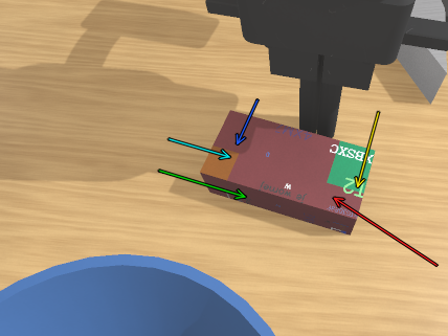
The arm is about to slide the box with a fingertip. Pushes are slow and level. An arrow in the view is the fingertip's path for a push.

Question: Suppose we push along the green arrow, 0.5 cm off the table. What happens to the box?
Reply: It slides, and turns counterclockwise by about 15° (seen from above).

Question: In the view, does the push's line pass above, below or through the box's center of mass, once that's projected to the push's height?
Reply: Below it

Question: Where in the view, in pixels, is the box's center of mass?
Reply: [289, 172]

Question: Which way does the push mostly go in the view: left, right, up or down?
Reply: right

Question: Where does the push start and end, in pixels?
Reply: From [159, 170] to [244, 196]
